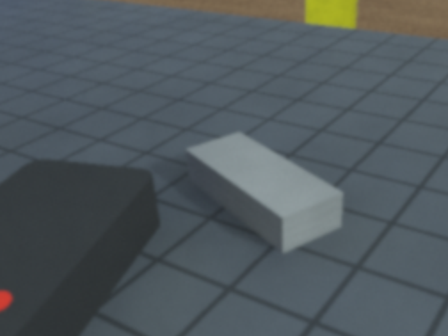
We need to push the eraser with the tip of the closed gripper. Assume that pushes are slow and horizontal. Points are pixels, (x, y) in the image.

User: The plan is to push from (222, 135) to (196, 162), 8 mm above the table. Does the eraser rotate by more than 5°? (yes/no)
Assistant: yes
